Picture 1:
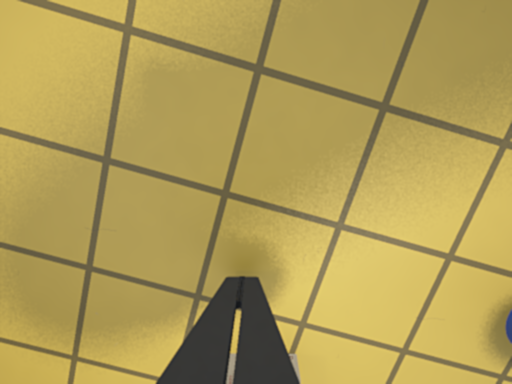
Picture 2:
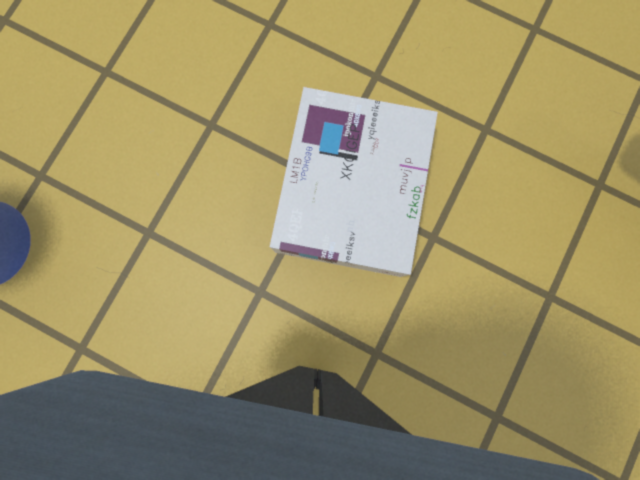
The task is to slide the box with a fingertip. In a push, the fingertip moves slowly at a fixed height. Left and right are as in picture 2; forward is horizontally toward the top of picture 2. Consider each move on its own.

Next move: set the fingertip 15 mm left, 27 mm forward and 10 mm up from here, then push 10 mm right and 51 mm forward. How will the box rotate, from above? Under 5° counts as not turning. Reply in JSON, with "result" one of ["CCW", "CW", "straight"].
{"result": "CW"}

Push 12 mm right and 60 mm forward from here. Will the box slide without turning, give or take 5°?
Yes

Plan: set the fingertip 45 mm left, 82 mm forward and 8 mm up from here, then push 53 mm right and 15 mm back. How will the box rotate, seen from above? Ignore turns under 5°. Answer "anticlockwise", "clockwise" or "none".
anticlockwise
